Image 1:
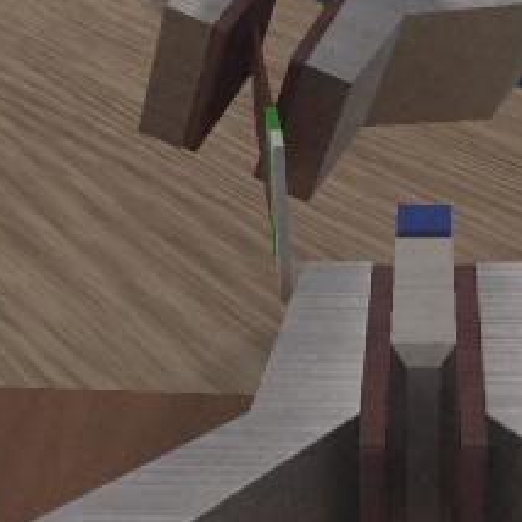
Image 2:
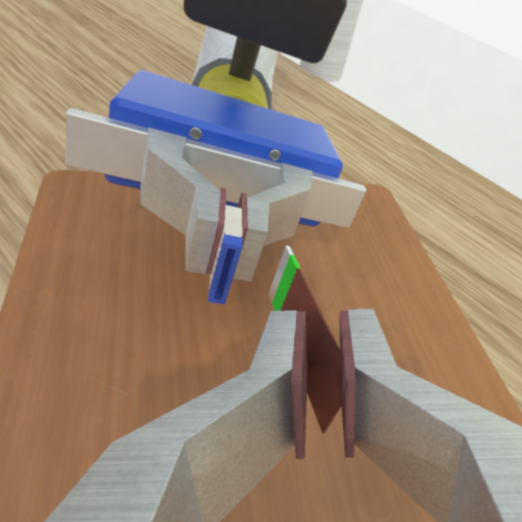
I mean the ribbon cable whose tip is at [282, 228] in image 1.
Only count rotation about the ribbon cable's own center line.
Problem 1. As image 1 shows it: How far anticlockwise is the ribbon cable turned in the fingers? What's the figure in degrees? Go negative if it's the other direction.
22

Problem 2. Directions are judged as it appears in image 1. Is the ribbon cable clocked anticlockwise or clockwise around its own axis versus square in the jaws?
anticlockwise
